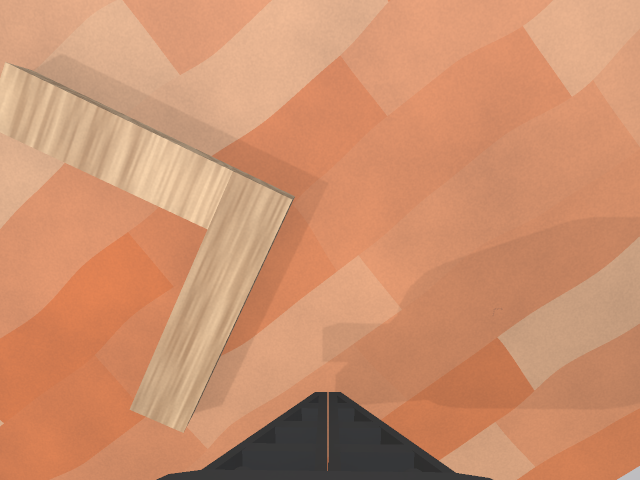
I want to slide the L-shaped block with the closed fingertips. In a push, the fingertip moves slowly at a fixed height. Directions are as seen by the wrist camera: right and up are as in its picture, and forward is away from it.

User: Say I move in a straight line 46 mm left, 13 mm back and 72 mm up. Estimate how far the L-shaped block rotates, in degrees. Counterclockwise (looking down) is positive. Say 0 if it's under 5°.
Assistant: 18

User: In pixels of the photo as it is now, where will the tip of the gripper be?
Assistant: [178, 189]

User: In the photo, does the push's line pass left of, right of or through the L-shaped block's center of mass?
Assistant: Right of it

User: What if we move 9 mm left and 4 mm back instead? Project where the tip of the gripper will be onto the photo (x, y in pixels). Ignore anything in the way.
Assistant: [300, 412]
